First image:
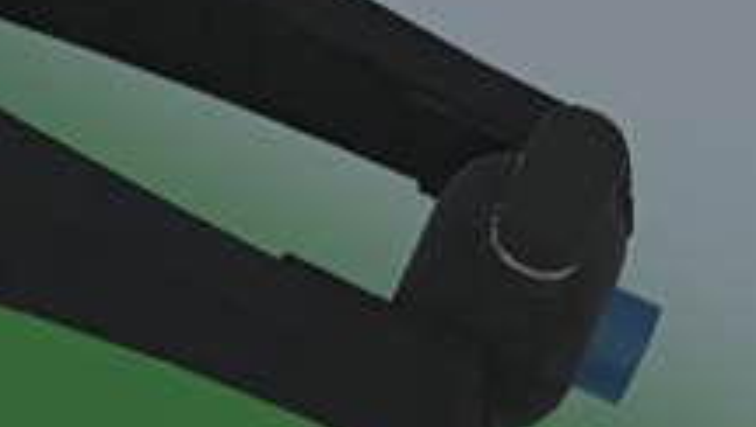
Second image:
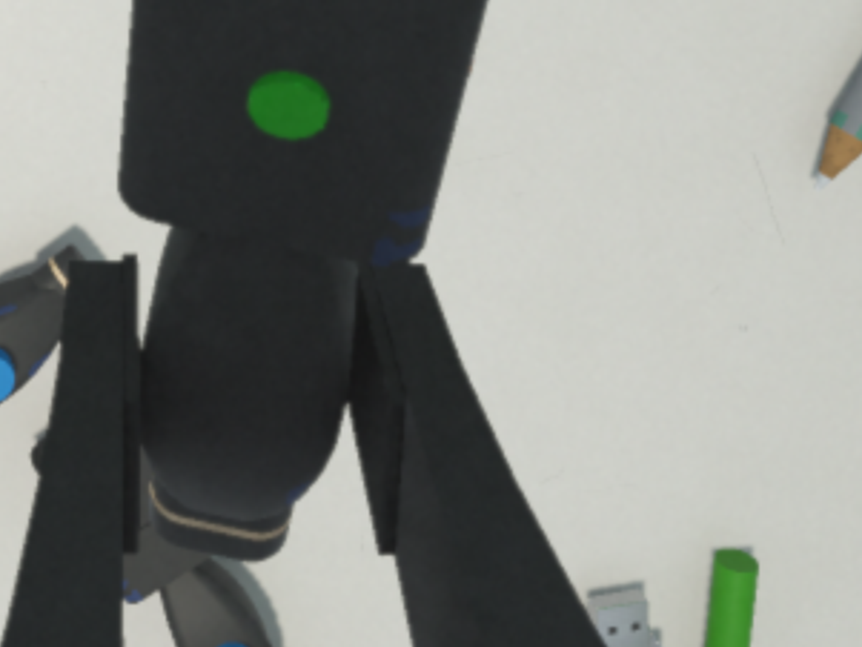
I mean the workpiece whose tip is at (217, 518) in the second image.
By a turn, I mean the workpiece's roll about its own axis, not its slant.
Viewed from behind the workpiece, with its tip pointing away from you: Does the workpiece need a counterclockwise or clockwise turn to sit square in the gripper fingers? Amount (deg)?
11° counterclockwise
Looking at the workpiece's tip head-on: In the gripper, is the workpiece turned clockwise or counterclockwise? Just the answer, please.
counterclockwise
